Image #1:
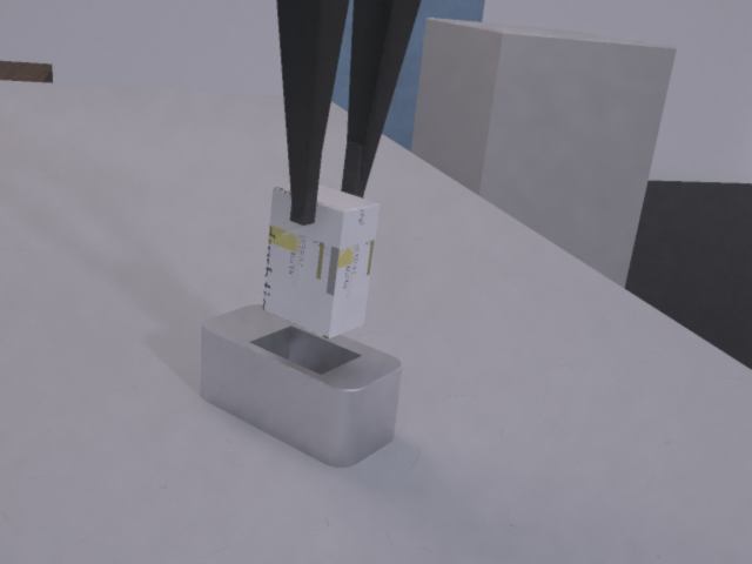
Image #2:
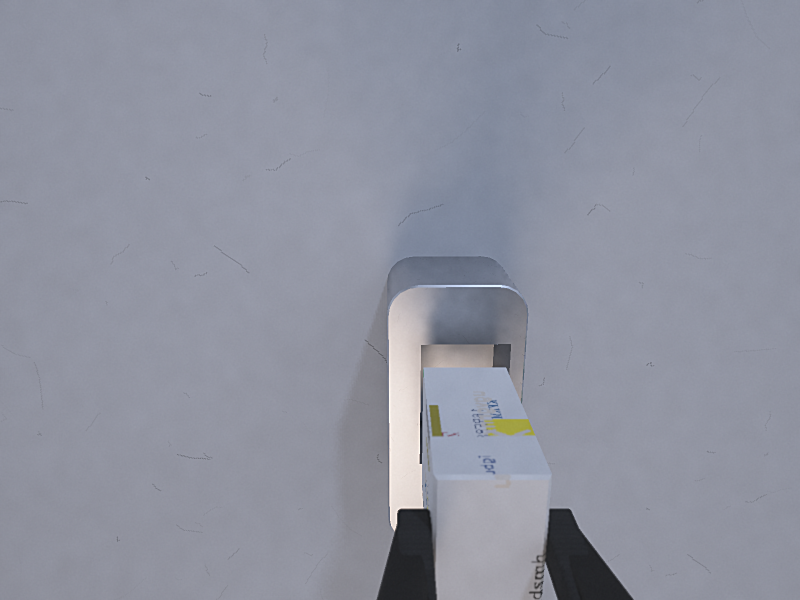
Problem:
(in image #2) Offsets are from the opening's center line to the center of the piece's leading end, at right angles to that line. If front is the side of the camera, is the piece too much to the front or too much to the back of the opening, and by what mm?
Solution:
Too much to the front, 1.6 mm.
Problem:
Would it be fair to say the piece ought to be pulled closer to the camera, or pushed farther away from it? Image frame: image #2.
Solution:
pushed
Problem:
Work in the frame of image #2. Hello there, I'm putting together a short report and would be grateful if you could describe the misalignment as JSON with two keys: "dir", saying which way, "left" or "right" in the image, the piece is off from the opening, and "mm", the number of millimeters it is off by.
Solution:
{"dir": "left", "mm": 2.1}
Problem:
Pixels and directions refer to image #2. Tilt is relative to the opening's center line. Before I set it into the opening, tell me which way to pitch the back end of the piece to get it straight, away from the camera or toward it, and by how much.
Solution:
Away from the camera by 2°
